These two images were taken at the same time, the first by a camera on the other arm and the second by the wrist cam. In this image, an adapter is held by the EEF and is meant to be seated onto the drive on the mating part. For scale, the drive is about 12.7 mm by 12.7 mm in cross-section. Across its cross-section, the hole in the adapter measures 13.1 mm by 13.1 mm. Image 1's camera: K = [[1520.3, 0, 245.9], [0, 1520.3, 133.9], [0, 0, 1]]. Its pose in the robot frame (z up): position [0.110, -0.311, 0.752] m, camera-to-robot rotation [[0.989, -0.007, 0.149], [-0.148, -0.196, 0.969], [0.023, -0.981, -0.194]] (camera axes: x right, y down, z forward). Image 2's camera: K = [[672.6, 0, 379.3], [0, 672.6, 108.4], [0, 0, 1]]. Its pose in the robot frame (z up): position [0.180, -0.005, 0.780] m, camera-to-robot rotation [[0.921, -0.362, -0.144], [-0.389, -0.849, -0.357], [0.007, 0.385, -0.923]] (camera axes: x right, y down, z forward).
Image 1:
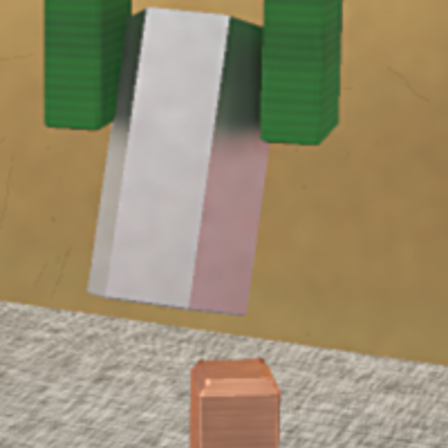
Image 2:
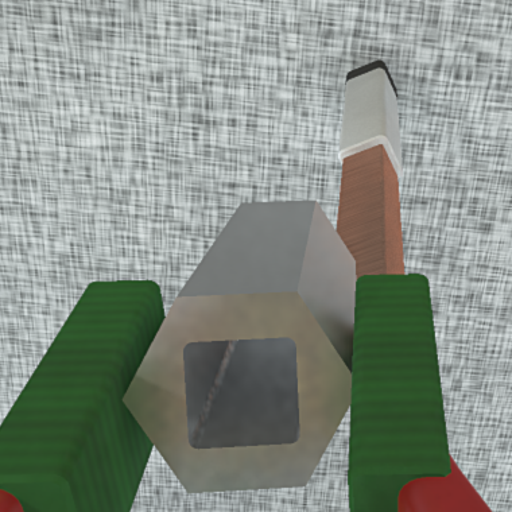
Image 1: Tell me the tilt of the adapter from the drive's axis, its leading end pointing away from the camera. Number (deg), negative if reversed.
-16

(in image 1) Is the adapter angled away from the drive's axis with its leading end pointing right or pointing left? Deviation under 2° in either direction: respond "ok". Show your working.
Leading end at [165, 304]
30 mm back along its center line: [190, 128]
If it were straight, that would be at [167, 129]
The difference has a component of 21.9 px right
At about 6.01 px/mm, that's 21.9 / 6.01 = 3.6 mm
Its tail end leans asin(3.6 / 30) = 7° that way, so its leading end points left
Final answer: Left

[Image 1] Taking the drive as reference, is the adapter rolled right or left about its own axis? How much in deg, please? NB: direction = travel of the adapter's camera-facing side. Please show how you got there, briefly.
Across its leading end, its midline runs from [91, 294] to [240, 315]
Matched to the drive, that would run from [88, 294] to [241, 314]
So it's rolled about 22° left
Final answer: Left, 22°

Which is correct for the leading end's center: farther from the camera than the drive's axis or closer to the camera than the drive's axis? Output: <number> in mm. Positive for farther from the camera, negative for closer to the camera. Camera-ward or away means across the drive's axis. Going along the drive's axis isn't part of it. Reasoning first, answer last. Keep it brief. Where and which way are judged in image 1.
Image 1: leading end at [165, 304], drive at [235, 368]
Image 2: leading end at [281, 263], drive at [369, 316]
Let g be the gap along the axis, d the offset away from image 1's camera, and s the offset to the right in image 1
s ≈ -11.4 mm
In image 1 it looks 10.4 mm out along the axis: 0.94 g + 0.34 d + 0.01 s = 10.4
In image 2 it looks -9.4 mm out along the axis: 0.64 g - 0.74 d - 0.22 s = -9.4
Solving: g = 4.1 mm, d = 19.6 mm
Final answer: 19.6

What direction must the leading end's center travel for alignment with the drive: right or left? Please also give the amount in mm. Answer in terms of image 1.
Right, 11.4 mm

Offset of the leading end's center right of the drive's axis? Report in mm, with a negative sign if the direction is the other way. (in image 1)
-11.4
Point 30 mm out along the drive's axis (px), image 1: [239, 181]
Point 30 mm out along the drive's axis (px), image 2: [367, 441]
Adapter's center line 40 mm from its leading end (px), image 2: [251, 362]
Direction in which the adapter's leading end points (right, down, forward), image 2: [-0.05, -0.09, 0.99]
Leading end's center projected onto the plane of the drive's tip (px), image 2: [284, 251]
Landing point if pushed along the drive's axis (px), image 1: [165, 327]

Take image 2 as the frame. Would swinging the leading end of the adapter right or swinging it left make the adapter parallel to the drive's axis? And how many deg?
0°
